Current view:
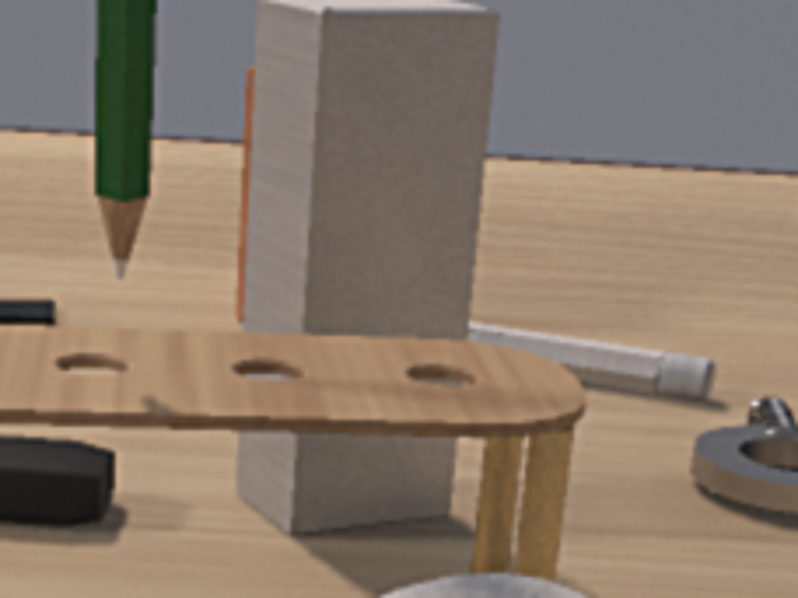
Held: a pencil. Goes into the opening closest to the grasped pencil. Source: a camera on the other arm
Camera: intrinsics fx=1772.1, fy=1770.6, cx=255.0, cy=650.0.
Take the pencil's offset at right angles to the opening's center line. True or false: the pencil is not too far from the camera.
True
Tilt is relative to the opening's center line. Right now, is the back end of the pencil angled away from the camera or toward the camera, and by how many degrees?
Toward the camera, 17 degrees
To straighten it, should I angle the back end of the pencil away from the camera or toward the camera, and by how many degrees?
Away from the camera, 17 degrees
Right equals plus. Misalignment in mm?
3.0 mm
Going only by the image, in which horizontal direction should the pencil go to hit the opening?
Leftward
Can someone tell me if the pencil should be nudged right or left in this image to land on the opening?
It should be nudged left.
